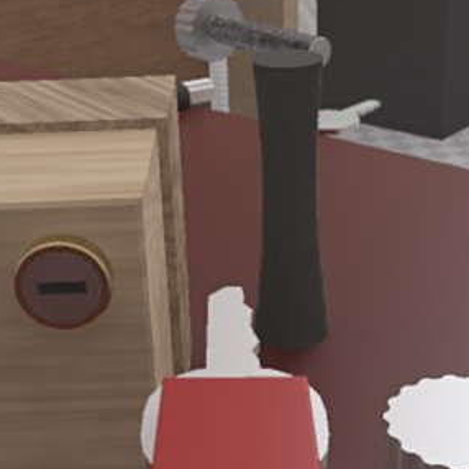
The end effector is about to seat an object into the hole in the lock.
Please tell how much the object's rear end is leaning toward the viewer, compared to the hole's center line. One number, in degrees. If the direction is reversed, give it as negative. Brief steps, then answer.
Tip at [233, 291]
20 mm back along its center line: [234, 359]
If it were straight, that would be at [234, 351]
The difference has a component of 7.3 px away from the viewer
At about 5.54 px/mm, that's 7.3 / 5.54 = 1.3 mm
Its rear end leans asin(1.3 / 20) = 4° that way, so its tip points toward the viewer
Answer: -4
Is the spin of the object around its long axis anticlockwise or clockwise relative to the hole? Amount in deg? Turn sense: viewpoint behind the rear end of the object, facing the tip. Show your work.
Across its tip, its midline runs from [226, 291] to [240, 291]
Matched to the hole, that would run from [226, 292] to [240, 291]
So it's rolled about 2° clockwise
Answer: 2° clockwise
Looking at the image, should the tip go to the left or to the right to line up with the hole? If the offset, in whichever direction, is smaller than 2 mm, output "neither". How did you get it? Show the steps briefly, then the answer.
Tip at [233, 291], hole at [61, 288]
Gap along the axis ≈ 6.3 mm
Pushed straight in, it lands at [233, 275]
Its miss has a component of 167.0 px to the right
Scale that way ≈ 5.5 px/mm
Offset = 167.0 / 5.5 = 30.4 mm
Answer: left
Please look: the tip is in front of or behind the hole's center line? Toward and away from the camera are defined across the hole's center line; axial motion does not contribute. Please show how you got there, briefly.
Tip at [233, 291], hole at [61, 288]
Gap along the axis ≈ 6.3 mm
Pushed straight in, it lands at [233, 275]
Its miss has a component of 40.1 px toward the viewer
Scale that way ≈ 4.89 px/mm
Offset = 40.1 / 4.89 = 8.2 mm
Answer: in front
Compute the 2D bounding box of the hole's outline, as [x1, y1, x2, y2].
[36, 281, 86, 295]
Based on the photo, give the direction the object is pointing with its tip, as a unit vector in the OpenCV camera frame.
[0.01, -0.43, 0.90]
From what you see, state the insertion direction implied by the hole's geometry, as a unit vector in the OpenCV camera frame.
[0.01, -0.37, 0.93]
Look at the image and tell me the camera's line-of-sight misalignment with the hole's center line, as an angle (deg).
29
